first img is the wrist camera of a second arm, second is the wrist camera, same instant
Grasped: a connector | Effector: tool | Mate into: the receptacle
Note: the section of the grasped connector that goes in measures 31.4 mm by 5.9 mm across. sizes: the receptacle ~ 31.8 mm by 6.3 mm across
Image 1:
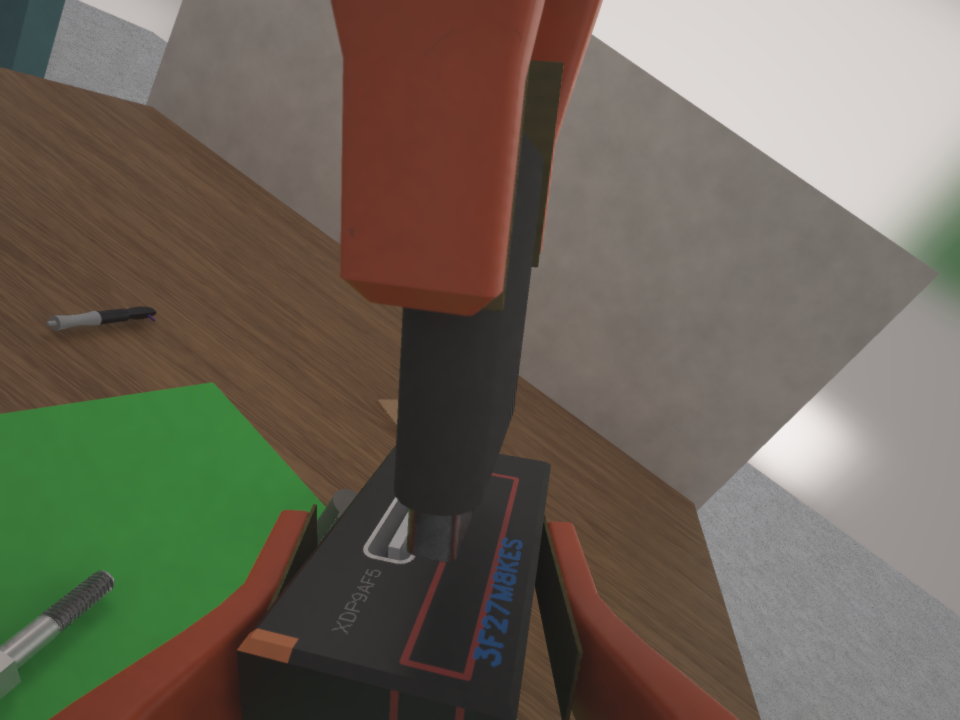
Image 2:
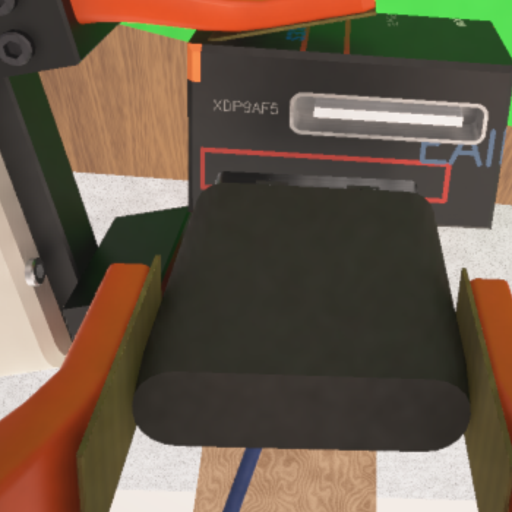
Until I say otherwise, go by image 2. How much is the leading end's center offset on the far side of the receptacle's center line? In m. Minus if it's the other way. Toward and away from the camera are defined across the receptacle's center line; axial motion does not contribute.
+0.0081
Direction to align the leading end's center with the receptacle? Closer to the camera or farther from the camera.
closer
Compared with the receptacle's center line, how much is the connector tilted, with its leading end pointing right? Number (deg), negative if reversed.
-1
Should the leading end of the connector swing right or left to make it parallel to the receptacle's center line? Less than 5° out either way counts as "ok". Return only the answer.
ok
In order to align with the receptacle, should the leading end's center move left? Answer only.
no
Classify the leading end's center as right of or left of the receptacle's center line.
left
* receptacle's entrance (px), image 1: (420, 496)
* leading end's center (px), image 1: (460, 488)
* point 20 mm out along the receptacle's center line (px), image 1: (427, 385)
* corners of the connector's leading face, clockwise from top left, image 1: (465, 437), (499, 443), (454, 566), (403, 555)
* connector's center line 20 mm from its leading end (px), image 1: (473, 351)
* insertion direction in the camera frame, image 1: [-0.09, 0.94, 0.32]
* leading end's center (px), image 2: (317, 191)
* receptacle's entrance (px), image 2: (388, 119)
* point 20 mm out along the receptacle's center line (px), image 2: (394, 177)
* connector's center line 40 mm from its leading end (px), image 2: (305, 379)
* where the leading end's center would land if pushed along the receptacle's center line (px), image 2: (320, 161)
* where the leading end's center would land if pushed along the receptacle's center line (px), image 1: (455, 548)
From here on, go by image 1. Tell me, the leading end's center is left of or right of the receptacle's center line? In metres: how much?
right, 0.0060 m
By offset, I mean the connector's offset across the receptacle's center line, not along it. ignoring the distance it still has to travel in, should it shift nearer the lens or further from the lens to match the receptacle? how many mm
further from the lens, 12.7 mm
